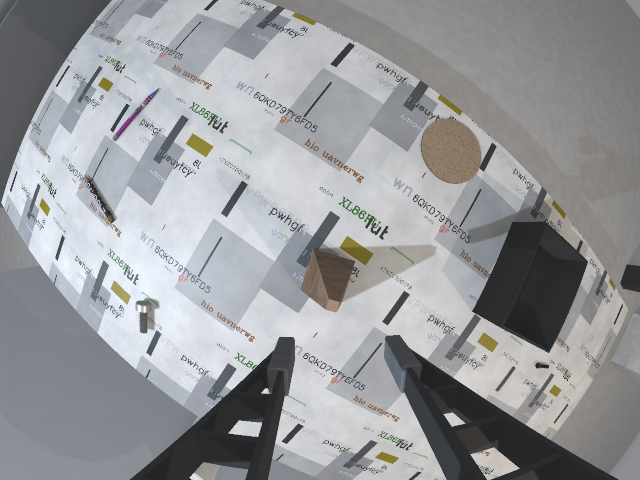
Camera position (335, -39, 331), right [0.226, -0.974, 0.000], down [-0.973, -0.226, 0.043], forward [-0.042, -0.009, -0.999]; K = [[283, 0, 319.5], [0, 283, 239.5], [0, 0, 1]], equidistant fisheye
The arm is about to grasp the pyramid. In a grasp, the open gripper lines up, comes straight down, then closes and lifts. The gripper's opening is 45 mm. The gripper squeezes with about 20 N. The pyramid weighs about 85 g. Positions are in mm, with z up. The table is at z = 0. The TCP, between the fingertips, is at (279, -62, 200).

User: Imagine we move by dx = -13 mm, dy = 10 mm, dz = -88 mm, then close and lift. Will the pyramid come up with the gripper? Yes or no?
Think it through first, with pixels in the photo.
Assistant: Open fingertips: (288, 315) and (344, 315)
Their height above the table: 112 mm
Way in: clear.
The fingers overlap it by 1 mm from their tips.
They only catch its edge, so the first finger pushes it aside.
Answer: No

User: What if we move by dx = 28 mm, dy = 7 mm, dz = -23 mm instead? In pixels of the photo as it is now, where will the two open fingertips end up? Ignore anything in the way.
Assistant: (297, 284) and (377, 283)

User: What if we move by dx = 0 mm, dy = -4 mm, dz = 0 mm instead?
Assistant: (303, 351) and (392, 348)

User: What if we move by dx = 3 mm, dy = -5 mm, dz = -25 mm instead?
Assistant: (308, 328) and (384, 326)

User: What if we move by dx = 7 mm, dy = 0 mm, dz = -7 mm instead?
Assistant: (298, 332) and (384, 330)
